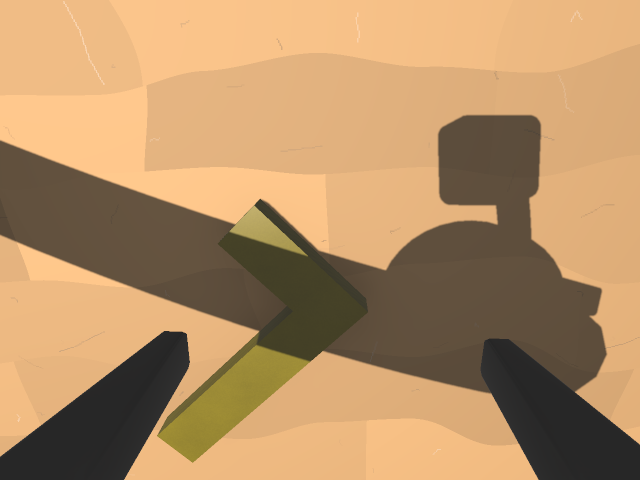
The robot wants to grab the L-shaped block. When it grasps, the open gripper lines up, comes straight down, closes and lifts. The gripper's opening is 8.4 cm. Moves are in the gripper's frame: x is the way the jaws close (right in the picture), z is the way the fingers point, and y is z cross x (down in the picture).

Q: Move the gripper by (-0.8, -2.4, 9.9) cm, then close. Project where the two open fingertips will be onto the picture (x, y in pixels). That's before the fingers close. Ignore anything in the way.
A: (236, 198) and (404, 199)

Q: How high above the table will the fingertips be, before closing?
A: 1.2 cm

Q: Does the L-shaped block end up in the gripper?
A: No.
